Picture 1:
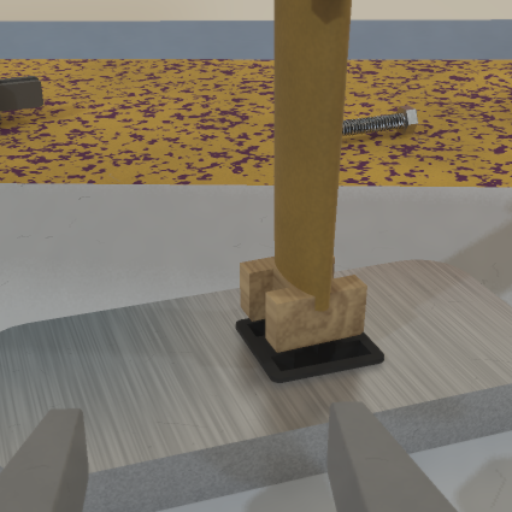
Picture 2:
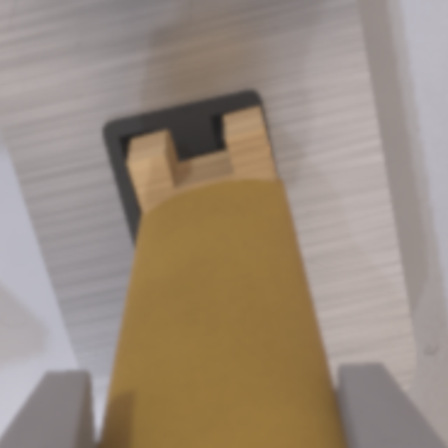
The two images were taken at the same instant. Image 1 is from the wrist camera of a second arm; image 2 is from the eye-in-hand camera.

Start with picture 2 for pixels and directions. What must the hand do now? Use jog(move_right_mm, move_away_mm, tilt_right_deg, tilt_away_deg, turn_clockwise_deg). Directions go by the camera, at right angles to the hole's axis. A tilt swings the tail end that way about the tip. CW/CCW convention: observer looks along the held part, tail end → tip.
jog(-2.2, 1.2, 0, 1, 2)
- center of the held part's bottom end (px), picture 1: (299, 322)
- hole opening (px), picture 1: (307, 338)
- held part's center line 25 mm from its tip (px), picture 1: (303, 206)
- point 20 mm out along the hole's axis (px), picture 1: (311, 247)
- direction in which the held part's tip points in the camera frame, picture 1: [0.03, 0.84, 0.54]
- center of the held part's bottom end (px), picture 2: (212, 181)
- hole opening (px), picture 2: (197, 183)
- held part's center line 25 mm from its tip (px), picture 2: (213, 252)
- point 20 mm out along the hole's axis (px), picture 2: (197, 238)
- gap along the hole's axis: 3 mm
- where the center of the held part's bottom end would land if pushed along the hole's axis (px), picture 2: (212, 174)
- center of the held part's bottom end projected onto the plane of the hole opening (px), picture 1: (299, 333)

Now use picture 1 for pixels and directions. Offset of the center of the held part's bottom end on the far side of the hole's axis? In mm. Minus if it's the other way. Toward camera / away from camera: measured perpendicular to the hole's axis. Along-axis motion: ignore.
2
